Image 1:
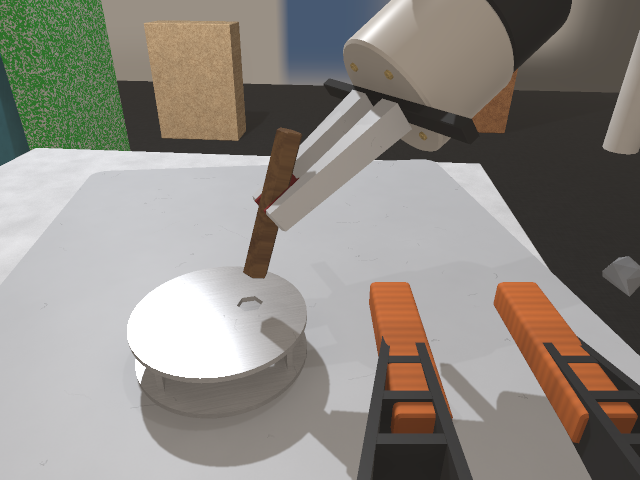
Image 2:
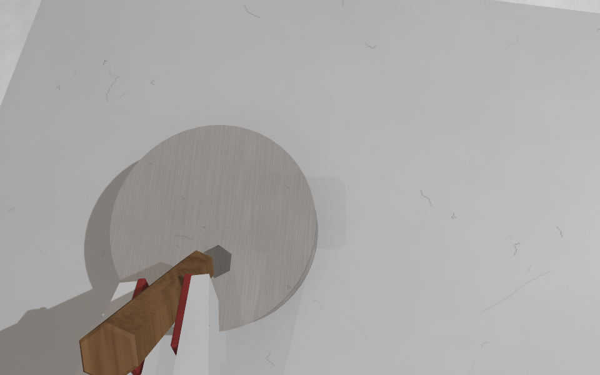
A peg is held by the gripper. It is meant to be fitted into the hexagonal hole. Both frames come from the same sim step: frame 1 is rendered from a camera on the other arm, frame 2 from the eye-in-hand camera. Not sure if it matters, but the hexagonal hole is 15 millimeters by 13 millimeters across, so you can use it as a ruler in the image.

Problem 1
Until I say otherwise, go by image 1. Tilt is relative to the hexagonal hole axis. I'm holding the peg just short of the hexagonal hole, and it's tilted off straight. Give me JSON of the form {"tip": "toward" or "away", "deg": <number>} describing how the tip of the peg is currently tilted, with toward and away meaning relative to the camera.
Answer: {"tip": "toward", "deg": 7}
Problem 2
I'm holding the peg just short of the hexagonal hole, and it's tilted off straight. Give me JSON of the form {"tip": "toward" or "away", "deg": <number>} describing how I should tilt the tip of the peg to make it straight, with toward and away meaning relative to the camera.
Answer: {"tip": "away", "deg": 7}
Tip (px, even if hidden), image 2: (198, 266)
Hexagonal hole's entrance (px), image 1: (249, 303)
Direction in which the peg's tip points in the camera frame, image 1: [-0.26, 0.91, 0.33]
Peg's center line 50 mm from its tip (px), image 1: (276, 187)
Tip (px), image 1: (254, 273)
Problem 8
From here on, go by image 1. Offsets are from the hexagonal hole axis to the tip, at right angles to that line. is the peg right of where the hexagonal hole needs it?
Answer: yes
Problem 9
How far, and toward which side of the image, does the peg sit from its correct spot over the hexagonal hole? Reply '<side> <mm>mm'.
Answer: right 4mm
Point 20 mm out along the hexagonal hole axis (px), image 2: (203, 257)
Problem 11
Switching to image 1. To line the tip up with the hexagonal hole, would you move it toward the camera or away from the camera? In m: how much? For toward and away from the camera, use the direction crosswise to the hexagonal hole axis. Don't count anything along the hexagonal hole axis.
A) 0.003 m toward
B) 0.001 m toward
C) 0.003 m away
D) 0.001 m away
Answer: D
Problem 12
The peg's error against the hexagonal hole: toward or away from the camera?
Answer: Toward
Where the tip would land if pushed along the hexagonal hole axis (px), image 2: (212, 269)
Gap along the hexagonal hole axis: 0.021 m
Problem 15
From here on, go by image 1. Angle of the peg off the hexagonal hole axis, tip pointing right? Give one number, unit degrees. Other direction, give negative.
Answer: -16
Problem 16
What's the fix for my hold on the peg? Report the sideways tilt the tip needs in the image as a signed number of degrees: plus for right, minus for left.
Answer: 16°
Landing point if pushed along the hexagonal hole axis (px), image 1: (256, 304)
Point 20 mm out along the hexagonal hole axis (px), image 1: (247, 274)
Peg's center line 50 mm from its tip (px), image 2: (155, 308)
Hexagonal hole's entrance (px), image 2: (216, 261)
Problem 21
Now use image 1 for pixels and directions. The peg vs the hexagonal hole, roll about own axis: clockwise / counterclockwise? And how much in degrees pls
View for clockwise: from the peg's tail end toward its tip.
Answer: Counterclockwise, 9°
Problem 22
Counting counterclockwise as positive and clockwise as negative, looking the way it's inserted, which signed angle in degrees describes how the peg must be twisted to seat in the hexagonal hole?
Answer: -9°
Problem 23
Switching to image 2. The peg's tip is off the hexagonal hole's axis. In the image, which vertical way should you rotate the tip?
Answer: Down
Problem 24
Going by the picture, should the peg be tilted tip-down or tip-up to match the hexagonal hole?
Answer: tip-down
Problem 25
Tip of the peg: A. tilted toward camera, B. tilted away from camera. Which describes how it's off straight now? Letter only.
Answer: B
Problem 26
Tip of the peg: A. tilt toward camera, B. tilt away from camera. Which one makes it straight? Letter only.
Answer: A
